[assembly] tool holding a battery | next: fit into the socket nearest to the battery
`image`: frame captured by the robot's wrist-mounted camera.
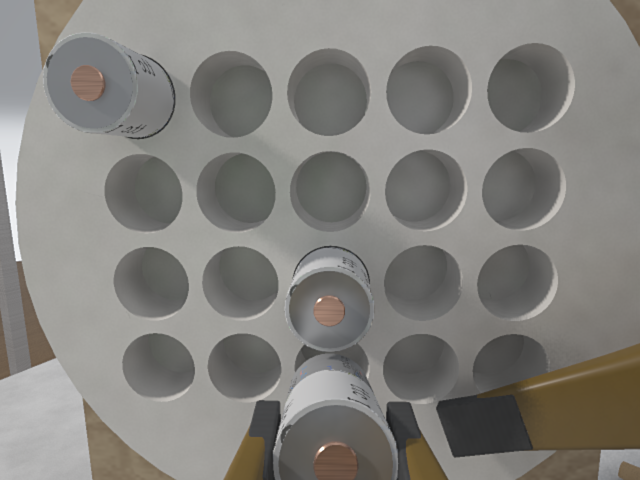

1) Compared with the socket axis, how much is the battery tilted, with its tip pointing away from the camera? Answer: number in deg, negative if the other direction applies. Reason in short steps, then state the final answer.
If it were straight, the battery would be seen about 30° from end-on
It's seen about 15° from end-on
Its rear end leans 30 - 15 = 15° nearer to the camera, so its tip points further from the camera
Answer: 15
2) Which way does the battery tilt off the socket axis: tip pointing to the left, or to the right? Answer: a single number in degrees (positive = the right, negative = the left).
-2
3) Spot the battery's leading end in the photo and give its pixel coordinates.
(329, 394)
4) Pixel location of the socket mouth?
(331, 369)
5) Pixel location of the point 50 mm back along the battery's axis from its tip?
(335, 463)
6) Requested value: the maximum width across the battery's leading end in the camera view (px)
84 px
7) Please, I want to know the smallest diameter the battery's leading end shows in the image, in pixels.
81 px
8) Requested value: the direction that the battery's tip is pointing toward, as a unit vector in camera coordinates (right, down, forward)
[0.00, 0.07, 1.00]
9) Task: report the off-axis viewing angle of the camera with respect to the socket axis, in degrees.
27°
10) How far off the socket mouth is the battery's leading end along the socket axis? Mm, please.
19.8 mm
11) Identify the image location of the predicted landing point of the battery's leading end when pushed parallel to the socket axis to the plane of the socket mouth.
(330, 365)
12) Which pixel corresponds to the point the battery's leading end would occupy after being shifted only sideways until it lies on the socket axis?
(330, 398)
